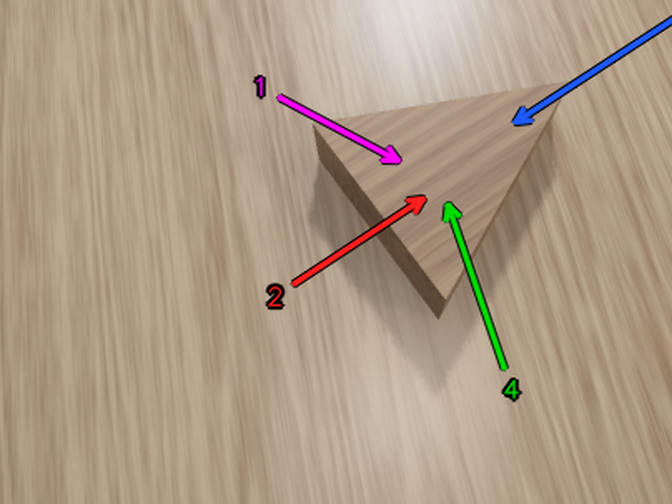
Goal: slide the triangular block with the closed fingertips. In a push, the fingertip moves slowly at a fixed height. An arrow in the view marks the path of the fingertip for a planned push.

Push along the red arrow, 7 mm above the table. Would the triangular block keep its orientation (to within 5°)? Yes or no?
Yes
